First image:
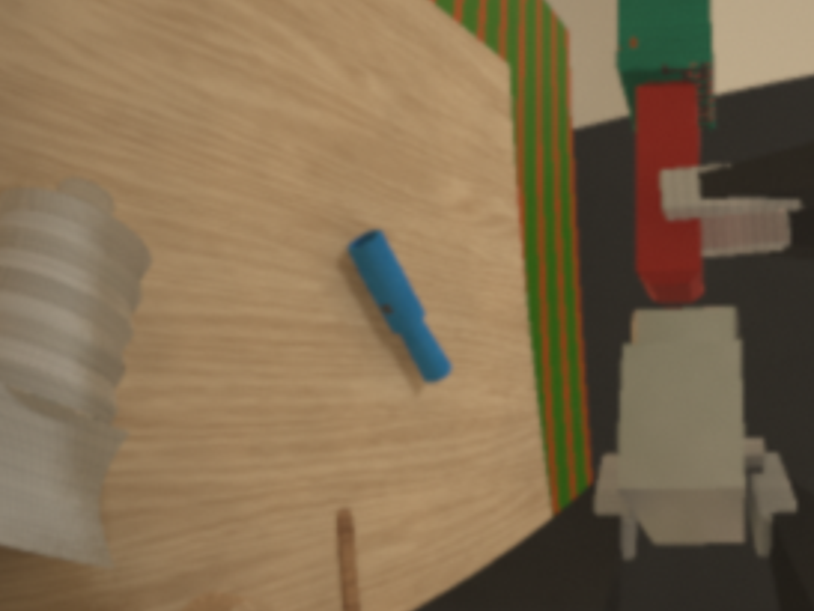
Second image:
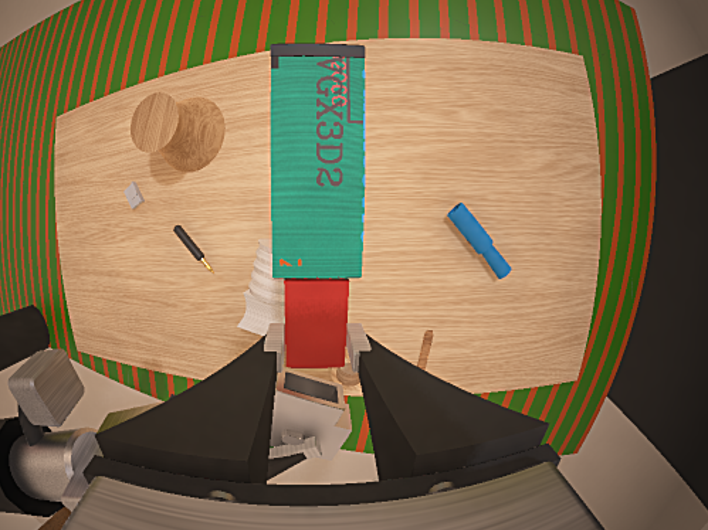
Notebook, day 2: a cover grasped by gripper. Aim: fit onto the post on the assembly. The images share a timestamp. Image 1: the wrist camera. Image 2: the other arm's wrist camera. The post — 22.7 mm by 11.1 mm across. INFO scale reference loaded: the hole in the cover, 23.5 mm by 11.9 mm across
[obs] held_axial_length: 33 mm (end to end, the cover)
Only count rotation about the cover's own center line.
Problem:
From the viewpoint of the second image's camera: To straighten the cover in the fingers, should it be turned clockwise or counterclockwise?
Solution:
counterclockwise
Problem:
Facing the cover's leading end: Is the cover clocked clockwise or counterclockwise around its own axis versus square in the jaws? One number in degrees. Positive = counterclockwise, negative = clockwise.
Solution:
-6
